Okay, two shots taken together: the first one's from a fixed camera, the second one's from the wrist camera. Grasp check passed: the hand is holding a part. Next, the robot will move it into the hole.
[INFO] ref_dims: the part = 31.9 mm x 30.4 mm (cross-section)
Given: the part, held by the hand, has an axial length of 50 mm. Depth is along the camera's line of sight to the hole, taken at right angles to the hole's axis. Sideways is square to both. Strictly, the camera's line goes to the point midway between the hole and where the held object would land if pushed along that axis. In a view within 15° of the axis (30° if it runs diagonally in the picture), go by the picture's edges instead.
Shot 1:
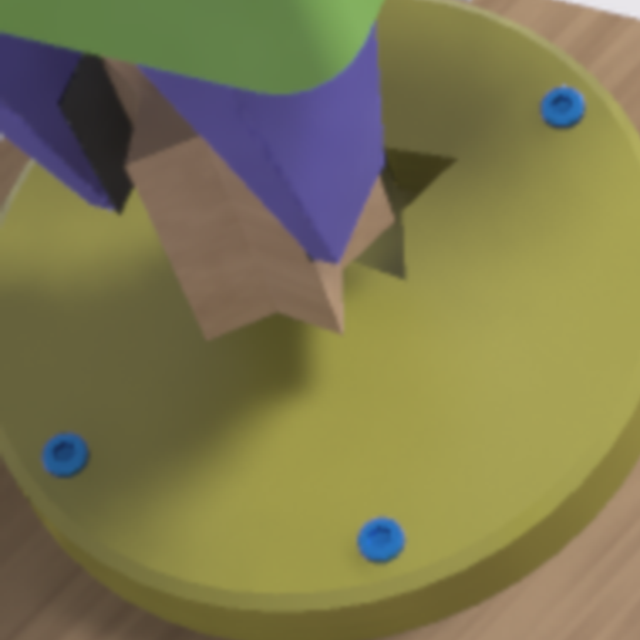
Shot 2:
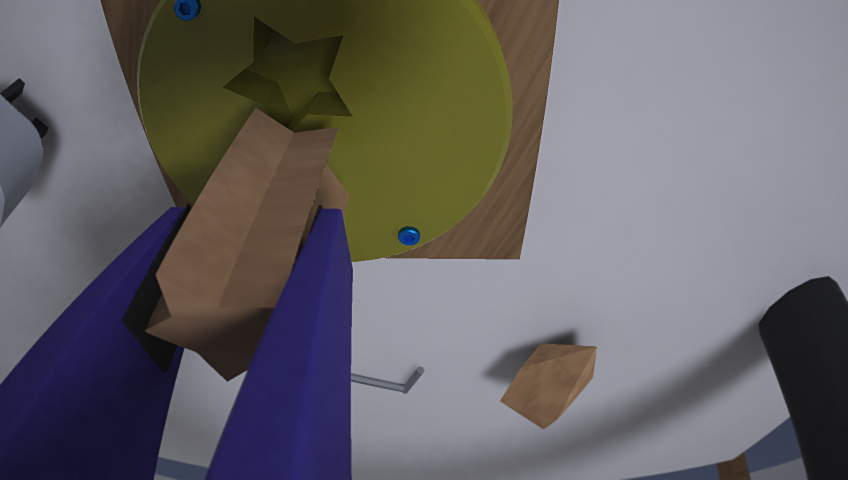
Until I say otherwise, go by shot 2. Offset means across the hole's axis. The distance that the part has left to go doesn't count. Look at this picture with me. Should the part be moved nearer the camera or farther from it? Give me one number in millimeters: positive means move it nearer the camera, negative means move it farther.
+13.7 mm
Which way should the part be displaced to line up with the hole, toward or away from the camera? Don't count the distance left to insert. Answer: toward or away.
toward
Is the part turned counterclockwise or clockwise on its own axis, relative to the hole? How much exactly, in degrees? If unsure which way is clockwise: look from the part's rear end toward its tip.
0.0 degrees
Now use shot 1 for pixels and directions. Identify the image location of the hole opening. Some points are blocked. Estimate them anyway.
(340, 195)
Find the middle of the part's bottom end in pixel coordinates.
(282, 255)
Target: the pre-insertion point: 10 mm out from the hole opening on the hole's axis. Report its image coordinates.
(326, 162)
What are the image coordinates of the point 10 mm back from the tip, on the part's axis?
(268, 221)
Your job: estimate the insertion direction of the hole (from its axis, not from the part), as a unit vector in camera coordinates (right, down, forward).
[0.04, 0.50, 0.86]
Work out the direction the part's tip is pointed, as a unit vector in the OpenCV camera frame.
[0.04, 0.51, 0.86]
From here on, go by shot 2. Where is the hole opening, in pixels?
(288, 81)
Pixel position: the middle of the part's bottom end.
(289, 164)
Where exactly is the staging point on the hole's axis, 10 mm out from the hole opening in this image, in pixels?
(276, 99)
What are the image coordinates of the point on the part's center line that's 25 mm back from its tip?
(259, 235)
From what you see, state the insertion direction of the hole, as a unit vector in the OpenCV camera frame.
[0.03, -0.70, 0.71]
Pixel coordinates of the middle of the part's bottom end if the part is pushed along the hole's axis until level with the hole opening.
(301, 139)
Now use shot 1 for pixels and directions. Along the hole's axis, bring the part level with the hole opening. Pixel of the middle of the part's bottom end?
(299, 292)
